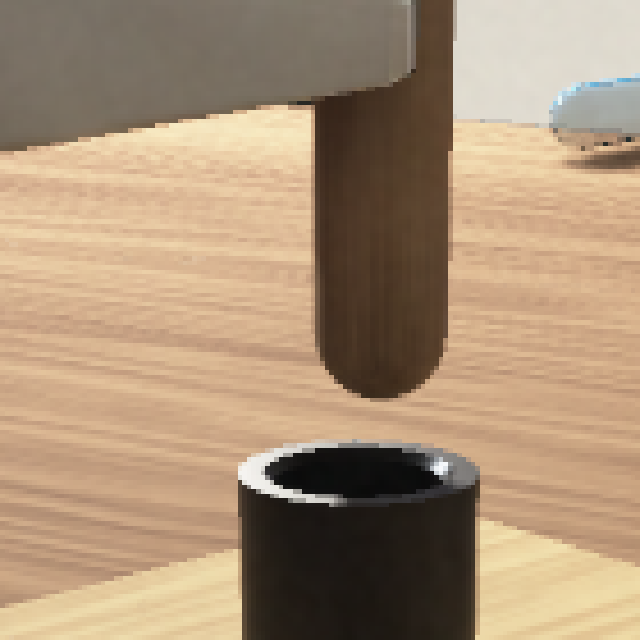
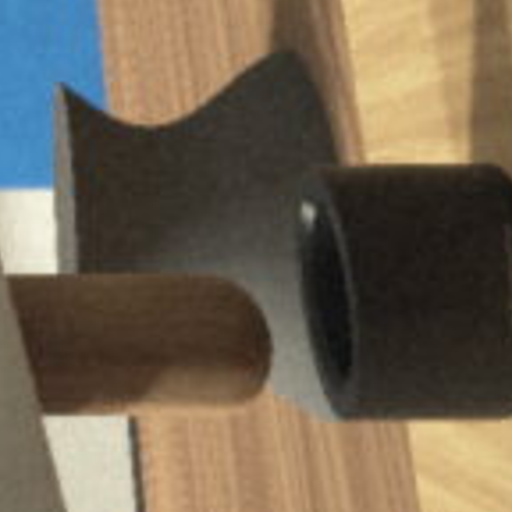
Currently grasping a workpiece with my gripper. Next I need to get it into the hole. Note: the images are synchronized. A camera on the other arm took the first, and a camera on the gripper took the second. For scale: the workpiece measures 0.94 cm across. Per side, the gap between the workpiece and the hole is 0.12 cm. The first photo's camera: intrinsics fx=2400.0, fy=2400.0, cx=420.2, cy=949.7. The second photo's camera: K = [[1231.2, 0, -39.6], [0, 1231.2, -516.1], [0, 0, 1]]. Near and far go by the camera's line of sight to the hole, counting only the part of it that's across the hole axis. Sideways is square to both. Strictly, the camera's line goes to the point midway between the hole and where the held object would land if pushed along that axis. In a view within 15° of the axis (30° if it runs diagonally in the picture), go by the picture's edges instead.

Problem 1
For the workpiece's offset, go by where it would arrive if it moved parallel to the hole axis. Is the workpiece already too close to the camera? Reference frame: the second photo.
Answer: No

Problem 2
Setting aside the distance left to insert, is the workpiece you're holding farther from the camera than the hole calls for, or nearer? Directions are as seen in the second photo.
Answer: Farther

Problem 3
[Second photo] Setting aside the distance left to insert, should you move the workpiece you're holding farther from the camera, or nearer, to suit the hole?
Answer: Nearer

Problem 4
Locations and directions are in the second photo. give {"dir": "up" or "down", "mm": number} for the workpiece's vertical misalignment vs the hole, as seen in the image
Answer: {"dir": "down", "mm": 4}
